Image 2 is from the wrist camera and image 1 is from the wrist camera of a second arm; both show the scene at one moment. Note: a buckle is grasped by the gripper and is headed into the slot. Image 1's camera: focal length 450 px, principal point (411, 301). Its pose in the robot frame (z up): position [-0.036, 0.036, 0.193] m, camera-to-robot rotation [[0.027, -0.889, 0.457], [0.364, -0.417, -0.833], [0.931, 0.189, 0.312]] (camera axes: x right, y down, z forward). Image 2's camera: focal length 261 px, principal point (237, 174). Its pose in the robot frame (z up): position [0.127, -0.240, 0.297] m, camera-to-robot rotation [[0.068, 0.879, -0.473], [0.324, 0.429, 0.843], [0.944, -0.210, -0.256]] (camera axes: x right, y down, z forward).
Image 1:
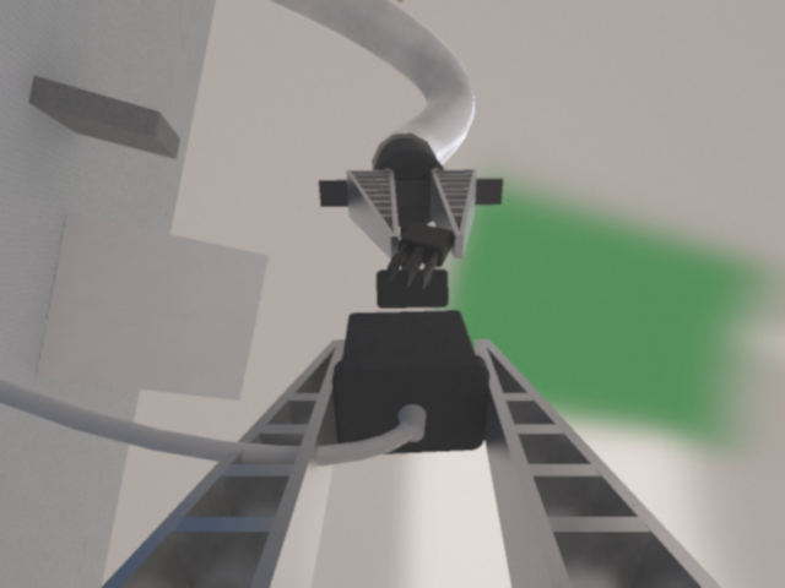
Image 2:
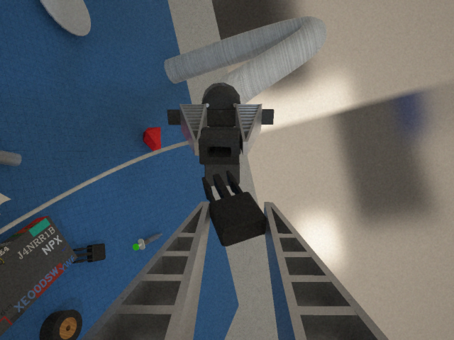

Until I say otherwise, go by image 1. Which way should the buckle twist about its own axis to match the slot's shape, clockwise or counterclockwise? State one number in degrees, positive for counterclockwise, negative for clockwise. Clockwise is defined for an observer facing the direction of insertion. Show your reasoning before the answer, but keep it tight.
Across its leading end, its midline runs from (386, 274) to (423, 283)
Matched to the slot, that would run from (386, 276) to (423, 281)
So it's rolled about 7° counterclockwise
Answer: -7
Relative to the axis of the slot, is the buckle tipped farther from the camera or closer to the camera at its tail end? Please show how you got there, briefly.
Leading end at (404, 279)
30 mm back along its center line: (423, 248)
If it were straight, that would be at (401, 254)
The difference has a component of 5.1 px closer to the camera
At about 2.01 px/mm, that's 5.1 / 2.01 = 2.5 mm
Its tail end leans asin(2.5 / 30) = 5° that way, so its leading end points farther from the camera
Answer: Closer
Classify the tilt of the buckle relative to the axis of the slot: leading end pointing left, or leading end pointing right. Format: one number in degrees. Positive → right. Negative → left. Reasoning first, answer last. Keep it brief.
Leading end at (404, 279)
30 mm back along its center line: (423, 248)
If it were straight, that would be at (401, 254)
The difference has a component of 22.1 px right
At about 2.12 px/mm, that's 22.1 / 2.12 = 10.4 mm
Its tail end leans asin(10.4 / 30) = 20° that way, so its leading end points left
Answer: -20
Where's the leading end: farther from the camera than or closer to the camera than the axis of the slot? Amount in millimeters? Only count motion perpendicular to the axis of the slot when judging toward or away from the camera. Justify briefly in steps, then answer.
Leading end at (404, 279), slot at (405, 344)
Gap along the axis ≈ 59.2 mm
Pushed straight in, it lands at (413, 355)
Its miss has a component of 12.4 px farther from the camera
Scale that way ≈ 2.91 px/mm
Offset = 12.4 / 2.91 = 4.3 mm
Answer: 4.3 mm farther
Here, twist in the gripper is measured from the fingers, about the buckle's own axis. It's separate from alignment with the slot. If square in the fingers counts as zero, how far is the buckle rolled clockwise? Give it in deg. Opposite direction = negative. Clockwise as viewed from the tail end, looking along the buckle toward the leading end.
-6
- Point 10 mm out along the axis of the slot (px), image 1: (403, 327)
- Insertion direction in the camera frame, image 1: [0.06, 0.43, -0.90]
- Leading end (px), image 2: (216, 179)
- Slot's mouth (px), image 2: (219, 152)
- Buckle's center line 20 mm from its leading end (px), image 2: (226, 199)
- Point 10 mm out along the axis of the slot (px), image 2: (218, 156)
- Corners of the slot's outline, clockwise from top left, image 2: (206, 146), (231, 146), (231, 157), (207, 157)
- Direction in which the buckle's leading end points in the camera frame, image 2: [-0.34, -0.49, 0.80]
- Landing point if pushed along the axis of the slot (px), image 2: (222, 147)
